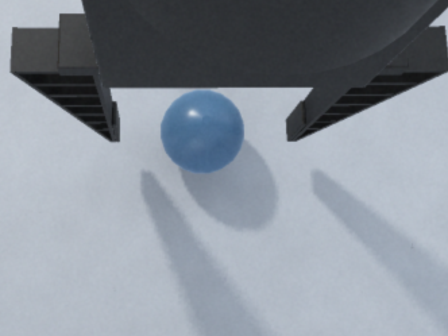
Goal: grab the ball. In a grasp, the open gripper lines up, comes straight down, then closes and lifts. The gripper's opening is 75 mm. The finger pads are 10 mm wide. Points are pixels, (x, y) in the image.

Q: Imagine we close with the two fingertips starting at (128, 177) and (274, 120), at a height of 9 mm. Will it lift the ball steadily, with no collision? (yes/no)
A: yes
